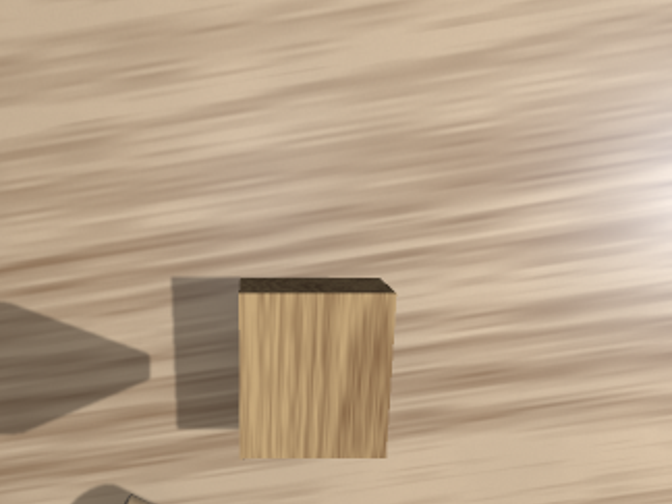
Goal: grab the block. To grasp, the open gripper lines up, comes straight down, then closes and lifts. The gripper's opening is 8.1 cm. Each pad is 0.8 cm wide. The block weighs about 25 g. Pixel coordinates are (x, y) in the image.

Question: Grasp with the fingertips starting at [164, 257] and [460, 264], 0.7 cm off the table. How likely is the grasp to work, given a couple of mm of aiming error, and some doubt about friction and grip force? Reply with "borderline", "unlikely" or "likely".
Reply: unlikely
